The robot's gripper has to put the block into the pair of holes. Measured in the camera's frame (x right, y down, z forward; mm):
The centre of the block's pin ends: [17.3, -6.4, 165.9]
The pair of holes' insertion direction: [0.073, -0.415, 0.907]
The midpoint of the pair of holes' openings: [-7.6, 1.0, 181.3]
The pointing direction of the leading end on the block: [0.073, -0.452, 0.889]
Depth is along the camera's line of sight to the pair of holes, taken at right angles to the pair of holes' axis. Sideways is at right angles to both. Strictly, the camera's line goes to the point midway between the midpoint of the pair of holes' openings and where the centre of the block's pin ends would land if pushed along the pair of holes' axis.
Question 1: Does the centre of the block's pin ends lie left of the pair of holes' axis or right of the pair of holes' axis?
Right
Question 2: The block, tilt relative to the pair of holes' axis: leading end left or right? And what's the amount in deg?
0°
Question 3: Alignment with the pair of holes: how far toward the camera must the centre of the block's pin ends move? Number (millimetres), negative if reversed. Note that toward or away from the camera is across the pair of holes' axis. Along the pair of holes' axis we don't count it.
-16
